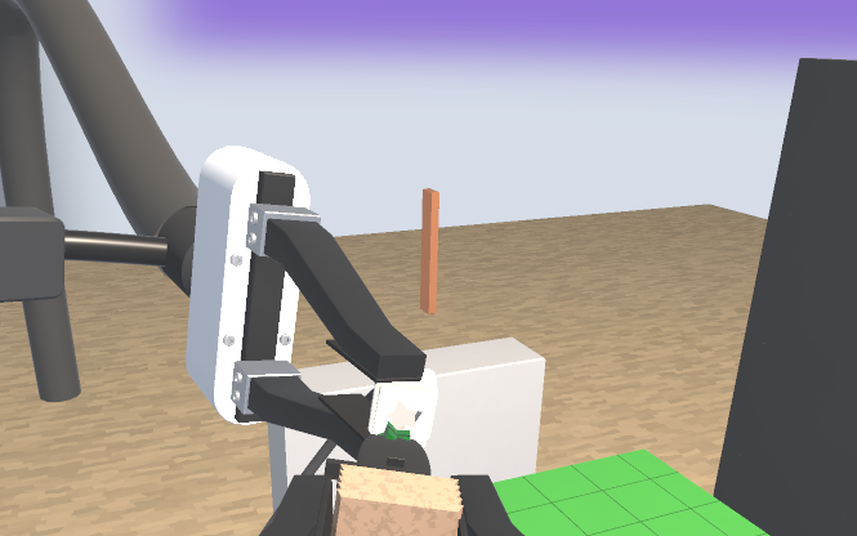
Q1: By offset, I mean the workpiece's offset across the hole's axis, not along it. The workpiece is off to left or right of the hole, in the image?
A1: Left
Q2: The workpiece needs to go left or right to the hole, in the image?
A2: Right
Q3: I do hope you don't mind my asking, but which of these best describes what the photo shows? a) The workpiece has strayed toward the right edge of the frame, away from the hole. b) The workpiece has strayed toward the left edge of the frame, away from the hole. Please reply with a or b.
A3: b
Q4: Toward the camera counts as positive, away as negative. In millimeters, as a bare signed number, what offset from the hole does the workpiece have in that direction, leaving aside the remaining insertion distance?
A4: 2.4
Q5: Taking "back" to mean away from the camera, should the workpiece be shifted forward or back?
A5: back
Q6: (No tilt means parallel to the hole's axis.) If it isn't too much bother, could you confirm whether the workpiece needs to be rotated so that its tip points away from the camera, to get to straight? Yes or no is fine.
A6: No
